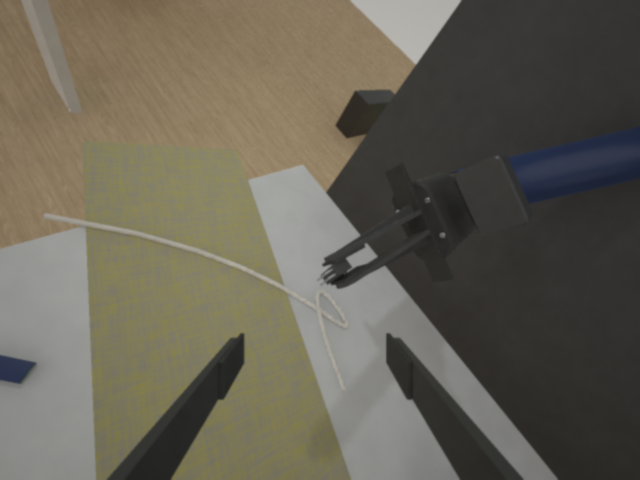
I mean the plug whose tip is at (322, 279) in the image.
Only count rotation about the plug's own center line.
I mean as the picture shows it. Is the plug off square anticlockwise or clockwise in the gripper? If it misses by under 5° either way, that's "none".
anticlockwise
